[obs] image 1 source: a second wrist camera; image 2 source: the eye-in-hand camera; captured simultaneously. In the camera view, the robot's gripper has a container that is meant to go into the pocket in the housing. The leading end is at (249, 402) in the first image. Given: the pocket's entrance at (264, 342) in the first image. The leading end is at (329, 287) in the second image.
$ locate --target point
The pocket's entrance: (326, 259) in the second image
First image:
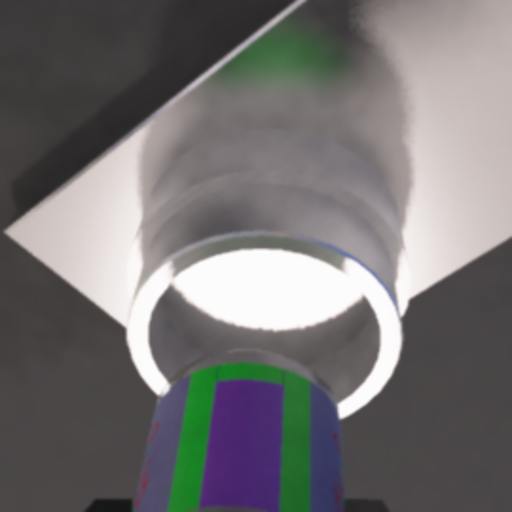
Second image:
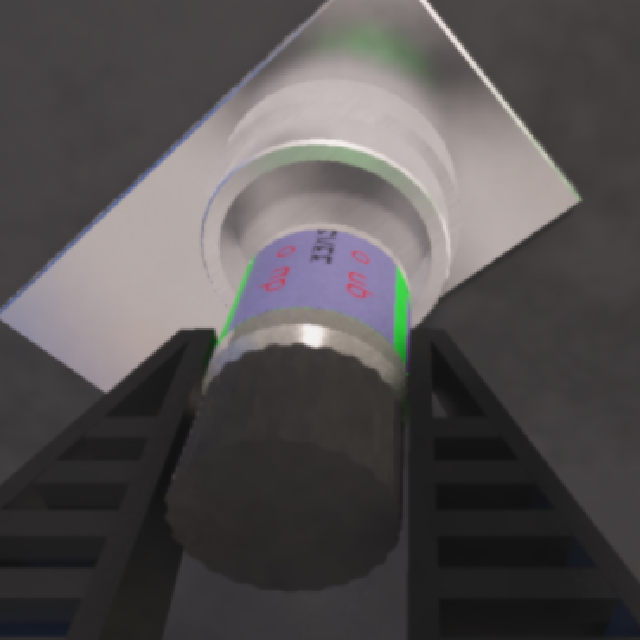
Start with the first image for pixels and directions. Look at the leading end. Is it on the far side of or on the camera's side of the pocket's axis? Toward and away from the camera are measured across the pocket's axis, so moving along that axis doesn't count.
Far side
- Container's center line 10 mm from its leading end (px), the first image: (242, 482)
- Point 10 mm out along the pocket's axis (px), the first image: (259, 409)
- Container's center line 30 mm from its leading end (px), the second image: (295, 465)
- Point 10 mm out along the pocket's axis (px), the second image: (317, 299)
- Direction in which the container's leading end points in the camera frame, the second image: [0.00, -0.53, 0.85]
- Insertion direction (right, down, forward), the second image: [0.00, -0.53, 0.85]
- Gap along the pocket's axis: 8 mm
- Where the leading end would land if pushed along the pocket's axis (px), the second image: (335, 254)
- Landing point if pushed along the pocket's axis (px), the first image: (254, 346)
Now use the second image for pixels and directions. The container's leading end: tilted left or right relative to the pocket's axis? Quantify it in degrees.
0°
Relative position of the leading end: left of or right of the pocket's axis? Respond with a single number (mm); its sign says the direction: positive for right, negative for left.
1
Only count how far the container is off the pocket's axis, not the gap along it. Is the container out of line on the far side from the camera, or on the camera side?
On the camera side, 1 mm.
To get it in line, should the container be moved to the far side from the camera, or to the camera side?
To the far side from the camera, 1 mm.
